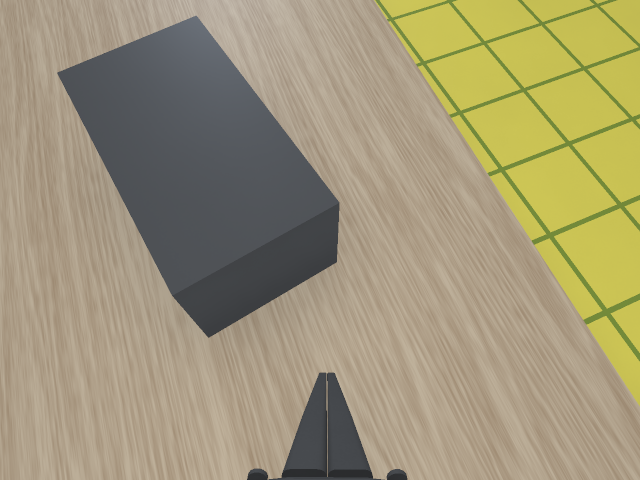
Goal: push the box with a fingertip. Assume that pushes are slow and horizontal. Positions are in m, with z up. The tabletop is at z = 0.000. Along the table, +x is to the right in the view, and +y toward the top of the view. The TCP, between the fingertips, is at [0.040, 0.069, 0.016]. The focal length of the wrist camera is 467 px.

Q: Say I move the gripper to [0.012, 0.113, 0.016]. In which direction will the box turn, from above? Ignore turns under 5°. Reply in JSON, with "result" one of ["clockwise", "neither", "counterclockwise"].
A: {"result": "neither"}
